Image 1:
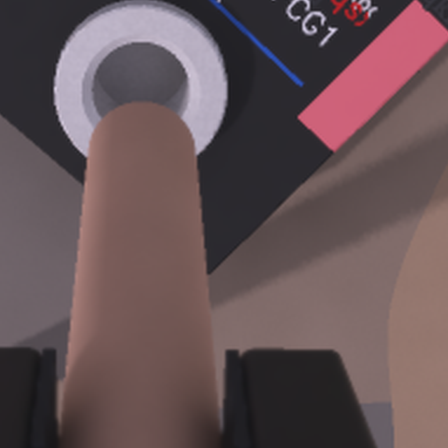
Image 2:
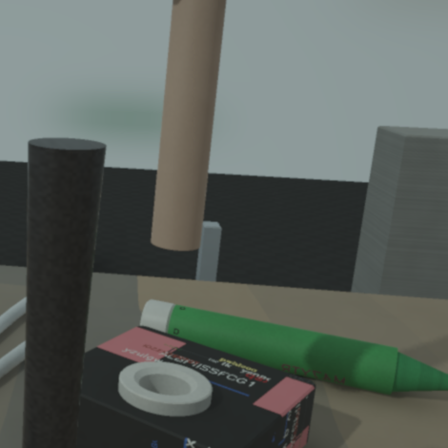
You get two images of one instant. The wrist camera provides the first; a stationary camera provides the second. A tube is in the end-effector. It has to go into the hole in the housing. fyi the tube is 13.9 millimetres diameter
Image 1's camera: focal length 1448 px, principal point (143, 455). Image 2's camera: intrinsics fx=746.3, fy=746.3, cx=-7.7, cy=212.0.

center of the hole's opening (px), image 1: (140, 94)
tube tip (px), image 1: (142, 154)
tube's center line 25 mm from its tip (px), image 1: (141, 228)
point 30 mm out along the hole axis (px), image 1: (140, 159)
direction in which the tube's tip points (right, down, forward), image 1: [0.00, -0.51, 0.86]
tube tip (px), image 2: (175, 243)
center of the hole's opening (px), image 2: (165, 380)
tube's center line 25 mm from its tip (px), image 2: (183, 158)
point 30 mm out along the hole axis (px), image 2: (174, 284)
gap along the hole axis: 40.9 mm
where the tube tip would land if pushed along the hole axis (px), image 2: (162, 373)
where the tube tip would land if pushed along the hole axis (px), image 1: (142, 64)

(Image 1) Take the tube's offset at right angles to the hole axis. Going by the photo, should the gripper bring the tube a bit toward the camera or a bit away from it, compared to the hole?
A bit away from the camera, 4.6 mm.

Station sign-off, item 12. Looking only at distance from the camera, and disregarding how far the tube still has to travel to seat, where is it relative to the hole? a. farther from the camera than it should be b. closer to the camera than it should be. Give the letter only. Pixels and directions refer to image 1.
b
